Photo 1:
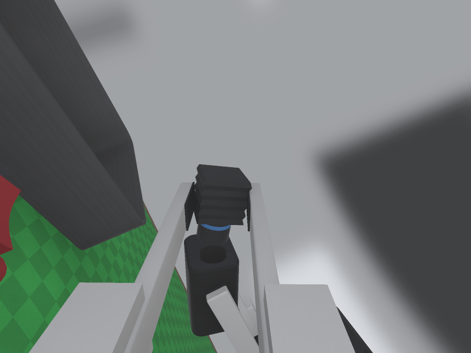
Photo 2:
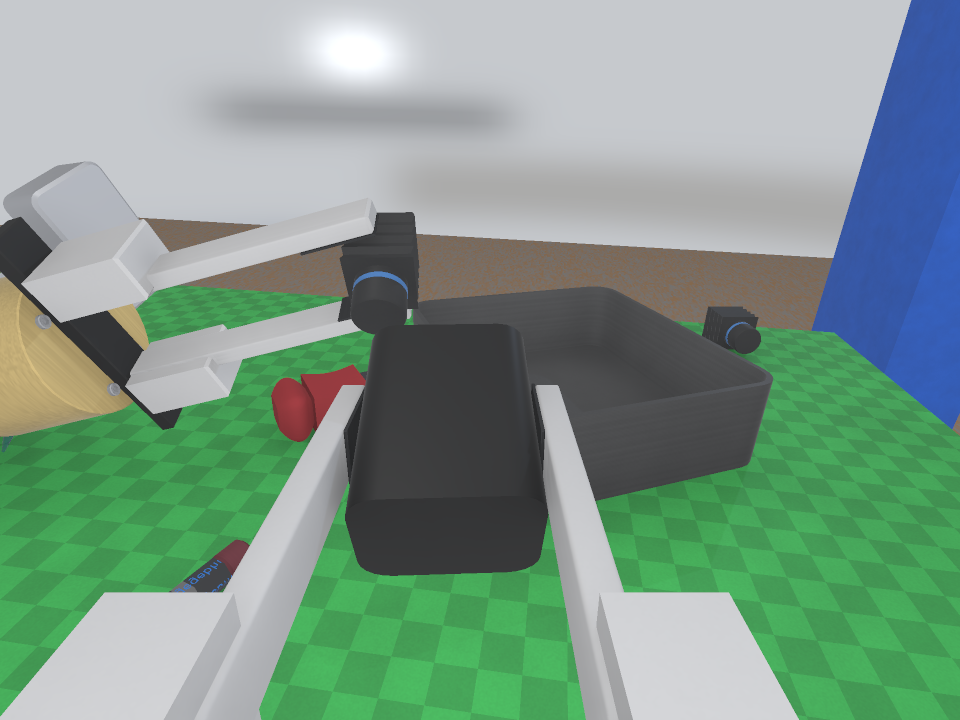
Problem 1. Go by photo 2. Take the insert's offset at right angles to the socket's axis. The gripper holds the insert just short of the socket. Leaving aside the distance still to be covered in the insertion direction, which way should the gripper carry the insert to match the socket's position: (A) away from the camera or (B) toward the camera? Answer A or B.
B

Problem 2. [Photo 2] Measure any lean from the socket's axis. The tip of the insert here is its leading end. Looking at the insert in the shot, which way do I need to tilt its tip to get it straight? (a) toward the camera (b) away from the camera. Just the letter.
a

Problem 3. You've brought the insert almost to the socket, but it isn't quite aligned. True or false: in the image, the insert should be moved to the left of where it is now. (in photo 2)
False

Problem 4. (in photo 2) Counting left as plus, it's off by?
16.0 mm

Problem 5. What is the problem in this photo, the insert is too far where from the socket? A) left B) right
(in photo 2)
A

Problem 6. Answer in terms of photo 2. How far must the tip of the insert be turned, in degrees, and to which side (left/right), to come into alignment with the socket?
2.3 degrees, left

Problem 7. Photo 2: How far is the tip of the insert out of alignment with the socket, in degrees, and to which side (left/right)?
2.3 degrees, right
